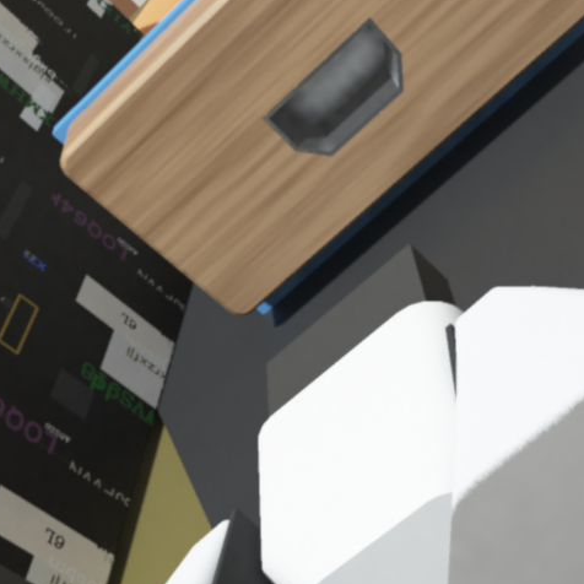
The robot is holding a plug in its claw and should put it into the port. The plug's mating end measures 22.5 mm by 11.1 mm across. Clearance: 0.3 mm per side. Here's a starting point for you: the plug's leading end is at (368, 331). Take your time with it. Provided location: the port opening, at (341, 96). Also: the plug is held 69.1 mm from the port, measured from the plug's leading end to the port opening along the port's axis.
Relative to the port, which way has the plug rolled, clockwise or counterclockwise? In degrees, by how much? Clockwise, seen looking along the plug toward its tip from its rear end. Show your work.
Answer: Across its tip, its midline runs from (299, 388) to (441, 272)
Matched to the port, that would run from (298, 387) to (442, 273)
So it's rolled about 1° counterclockwise
Final answer: counterclockwise, 1°
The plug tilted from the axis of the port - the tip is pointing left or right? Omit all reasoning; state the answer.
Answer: right
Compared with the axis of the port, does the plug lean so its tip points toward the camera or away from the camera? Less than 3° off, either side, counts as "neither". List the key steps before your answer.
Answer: Tip at (368, 331)
30 mm back along its center line: (401, 505)
If it were straight, that would be at (417, 492)
The difference has a component of 8.0 px away from the camera
At about 8.11 px/mm, that's 8.0 / 8.11 = 1.0 mm
Its rear end leans asin(1.0 / 30) = 2° that way, so its tip points toward the camera
Final answer: neither
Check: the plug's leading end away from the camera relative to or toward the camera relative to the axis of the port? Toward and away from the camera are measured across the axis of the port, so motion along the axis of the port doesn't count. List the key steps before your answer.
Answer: Tip at (368, 331), port at (341, 96)
Gap along the axis ≈ 69.1 mm
Pushed straight in, it lands at (307, 131)
Its miss has a component of 21.0 px away from the camera
Scale that way ≈ 5.67 px/mm
Offset = 21.0 / 5.67 = 3.7 mm
Final answer: away
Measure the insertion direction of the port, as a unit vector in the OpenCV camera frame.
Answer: [-0.19, -0.53, 0.83]
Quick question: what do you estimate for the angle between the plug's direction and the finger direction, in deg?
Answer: 15°
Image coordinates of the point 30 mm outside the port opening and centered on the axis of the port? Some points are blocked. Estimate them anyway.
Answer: (368, 160)
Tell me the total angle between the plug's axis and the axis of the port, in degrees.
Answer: 4°
